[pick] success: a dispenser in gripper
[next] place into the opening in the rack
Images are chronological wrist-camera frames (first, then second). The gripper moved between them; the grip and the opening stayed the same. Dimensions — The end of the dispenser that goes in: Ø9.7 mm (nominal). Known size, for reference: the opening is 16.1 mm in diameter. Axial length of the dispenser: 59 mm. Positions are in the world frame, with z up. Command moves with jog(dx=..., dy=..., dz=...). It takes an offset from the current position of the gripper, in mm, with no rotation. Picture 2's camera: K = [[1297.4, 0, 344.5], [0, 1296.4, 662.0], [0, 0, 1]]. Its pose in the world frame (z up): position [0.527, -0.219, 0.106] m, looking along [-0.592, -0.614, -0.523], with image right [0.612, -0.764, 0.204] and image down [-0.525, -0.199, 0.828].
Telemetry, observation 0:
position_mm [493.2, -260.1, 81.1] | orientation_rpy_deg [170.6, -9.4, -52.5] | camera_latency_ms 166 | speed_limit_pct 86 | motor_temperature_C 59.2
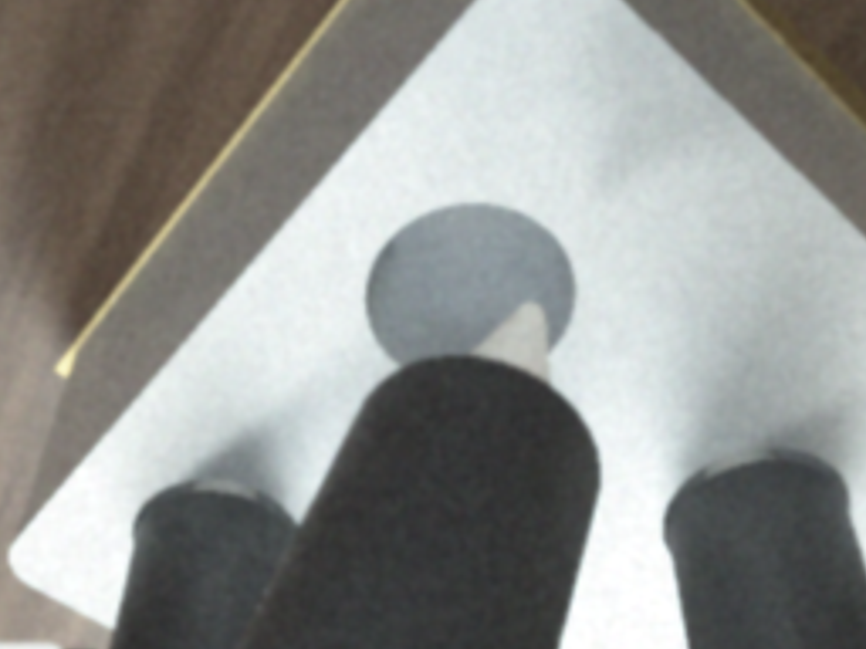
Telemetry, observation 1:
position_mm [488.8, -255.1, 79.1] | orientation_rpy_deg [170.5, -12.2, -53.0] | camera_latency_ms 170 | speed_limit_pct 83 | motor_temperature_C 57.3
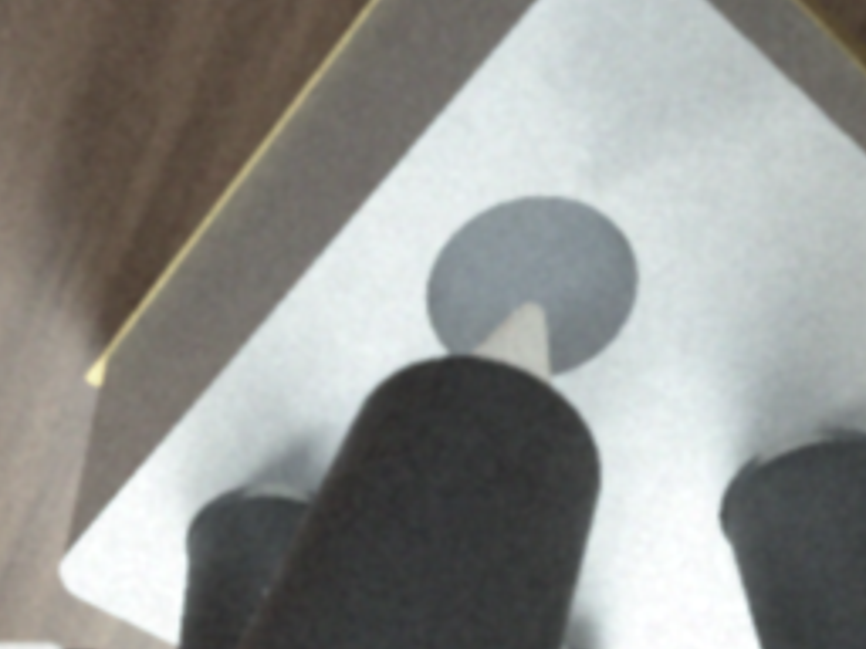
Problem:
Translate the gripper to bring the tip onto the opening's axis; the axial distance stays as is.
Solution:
jog(dx=-2.5, dy=-3.6, dz=1.0)
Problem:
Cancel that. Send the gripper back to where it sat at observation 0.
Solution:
jog(dx=4.4, dy=-5.0, dz=2.0)
